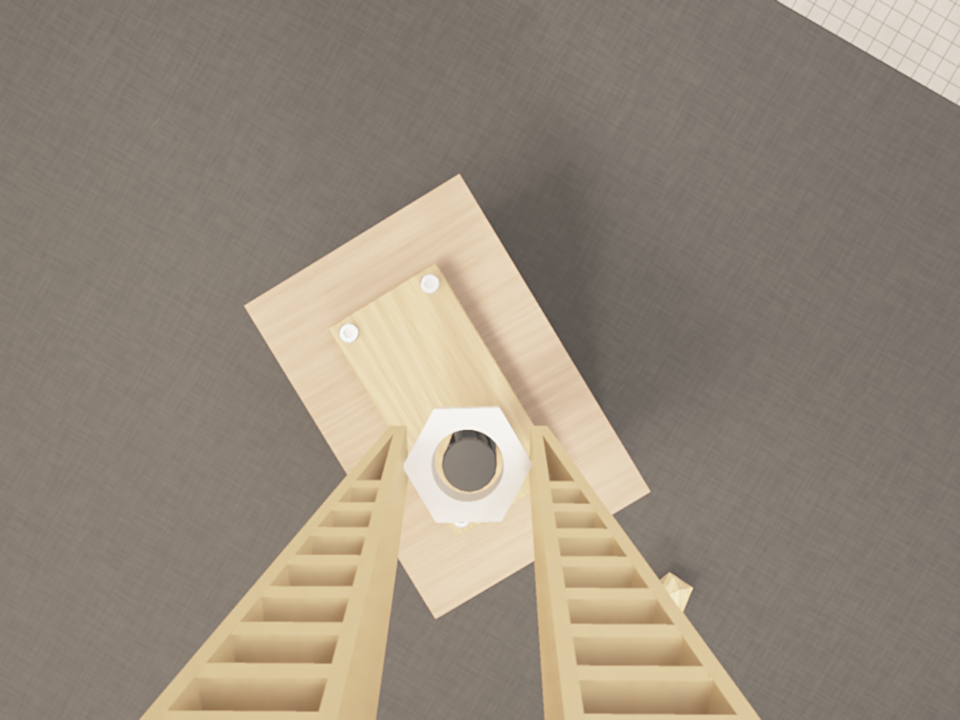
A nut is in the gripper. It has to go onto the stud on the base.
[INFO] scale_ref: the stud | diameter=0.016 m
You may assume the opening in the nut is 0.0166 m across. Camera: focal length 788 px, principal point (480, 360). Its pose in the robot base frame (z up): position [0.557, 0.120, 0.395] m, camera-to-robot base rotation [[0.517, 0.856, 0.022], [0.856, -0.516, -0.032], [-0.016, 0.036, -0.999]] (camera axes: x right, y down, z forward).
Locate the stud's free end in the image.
(469, 465)
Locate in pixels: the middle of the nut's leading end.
(469, 459)
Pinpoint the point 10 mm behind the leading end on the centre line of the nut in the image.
(468, 463)
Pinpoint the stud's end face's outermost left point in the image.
(443, 465)
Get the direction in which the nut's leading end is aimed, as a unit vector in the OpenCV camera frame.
[0.01, 0.02, 1.00]
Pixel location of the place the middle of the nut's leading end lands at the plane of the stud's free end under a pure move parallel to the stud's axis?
(472, 442)
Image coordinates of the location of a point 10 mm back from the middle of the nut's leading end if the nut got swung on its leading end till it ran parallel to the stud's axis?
(467, 466)
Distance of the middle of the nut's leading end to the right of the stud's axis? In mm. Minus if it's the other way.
0.9
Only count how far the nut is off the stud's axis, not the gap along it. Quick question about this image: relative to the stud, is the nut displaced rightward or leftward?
It's displaced rightward.
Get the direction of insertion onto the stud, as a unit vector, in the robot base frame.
[0.00, 0.00, -1.00]
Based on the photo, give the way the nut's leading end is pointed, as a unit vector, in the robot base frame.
[0.04, -0.03, -1.00]
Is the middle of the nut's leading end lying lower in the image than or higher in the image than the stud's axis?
Higher
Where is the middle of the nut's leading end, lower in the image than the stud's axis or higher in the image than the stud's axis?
Higher
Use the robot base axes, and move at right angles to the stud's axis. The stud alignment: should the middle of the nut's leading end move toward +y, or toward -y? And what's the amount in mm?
-y, 4.1 mm
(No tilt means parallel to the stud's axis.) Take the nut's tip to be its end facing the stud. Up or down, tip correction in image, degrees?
Up 3.2°
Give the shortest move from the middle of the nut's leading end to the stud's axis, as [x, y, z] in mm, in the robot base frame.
[5.1, -4.1, 0.0]
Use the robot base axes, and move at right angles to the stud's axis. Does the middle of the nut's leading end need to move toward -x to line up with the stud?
No
